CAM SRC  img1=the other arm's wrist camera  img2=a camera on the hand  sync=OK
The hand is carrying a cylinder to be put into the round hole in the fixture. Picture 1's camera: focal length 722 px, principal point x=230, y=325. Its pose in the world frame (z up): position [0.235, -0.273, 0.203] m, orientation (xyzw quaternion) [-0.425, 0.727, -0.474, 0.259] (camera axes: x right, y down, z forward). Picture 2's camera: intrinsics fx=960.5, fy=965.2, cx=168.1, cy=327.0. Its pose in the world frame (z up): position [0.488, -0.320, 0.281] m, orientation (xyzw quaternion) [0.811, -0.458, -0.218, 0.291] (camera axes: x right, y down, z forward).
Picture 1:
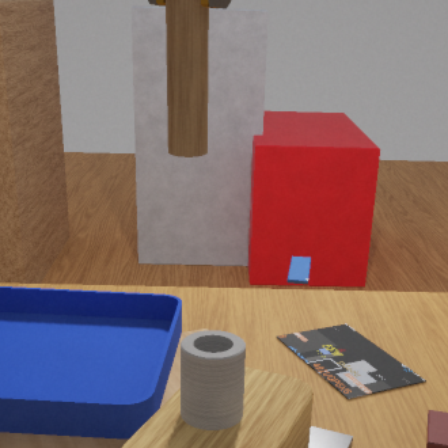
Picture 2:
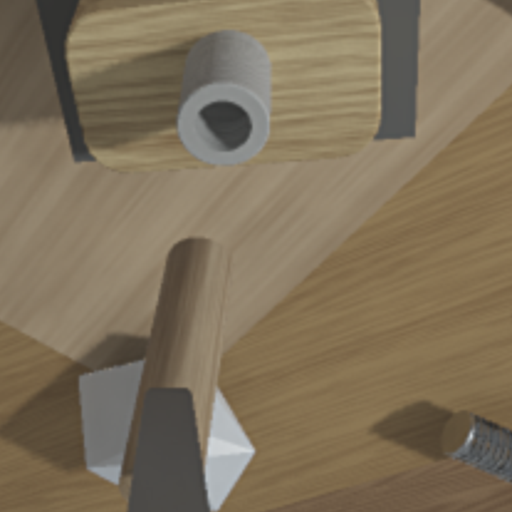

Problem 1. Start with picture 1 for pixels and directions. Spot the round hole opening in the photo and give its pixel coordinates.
x=213, y=343
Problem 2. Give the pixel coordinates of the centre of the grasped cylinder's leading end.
x=187, y=152
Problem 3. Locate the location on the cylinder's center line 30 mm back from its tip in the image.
x=187, y=28
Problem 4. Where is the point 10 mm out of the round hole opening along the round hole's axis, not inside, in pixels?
x=213, y=311
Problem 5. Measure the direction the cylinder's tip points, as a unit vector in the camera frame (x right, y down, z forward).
[-0.02, 0.88, 0.47]
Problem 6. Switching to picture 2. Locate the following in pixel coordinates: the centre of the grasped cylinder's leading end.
x=199, y=263
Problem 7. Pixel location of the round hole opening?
x=222, y=126
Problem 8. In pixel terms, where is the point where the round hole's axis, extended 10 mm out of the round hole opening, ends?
x=220, y=153
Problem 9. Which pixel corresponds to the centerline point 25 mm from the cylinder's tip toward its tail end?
x=178, y=382
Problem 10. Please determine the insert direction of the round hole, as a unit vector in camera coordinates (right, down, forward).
[0.09, -0.67, 0.74]
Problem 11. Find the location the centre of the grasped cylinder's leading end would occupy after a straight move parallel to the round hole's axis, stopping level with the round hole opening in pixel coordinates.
x=217, y=90
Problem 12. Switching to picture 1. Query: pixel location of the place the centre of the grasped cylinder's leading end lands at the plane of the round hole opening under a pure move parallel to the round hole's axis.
x=187, y=338
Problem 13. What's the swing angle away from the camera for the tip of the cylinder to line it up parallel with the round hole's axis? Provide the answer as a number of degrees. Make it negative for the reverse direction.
-3.3
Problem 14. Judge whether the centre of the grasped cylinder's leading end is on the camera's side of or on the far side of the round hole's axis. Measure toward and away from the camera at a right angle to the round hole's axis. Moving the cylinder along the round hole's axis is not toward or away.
Far side
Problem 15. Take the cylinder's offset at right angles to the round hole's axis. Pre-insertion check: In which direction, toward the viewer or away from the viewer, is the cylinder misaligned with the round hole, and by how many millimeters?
Away from the viewer, 3.1 mm
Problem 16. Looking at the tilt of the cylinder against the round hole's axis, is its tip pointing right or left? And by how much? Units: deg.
Right, 0.2°
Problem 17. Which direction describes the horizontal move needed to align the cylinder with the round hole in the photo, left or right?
Right
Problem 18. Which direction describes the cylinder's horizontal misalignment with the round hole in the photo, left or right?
Left
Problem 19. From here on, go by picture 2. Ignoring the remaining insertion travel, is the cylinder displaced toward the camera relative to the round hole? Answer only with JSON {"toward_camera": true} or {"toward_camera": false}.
{"toward_camera": true}
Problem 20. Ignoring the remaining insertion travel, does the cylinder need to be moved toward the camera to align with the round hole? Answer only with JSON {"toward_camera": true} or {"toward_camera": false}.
{"toward_camera": false}
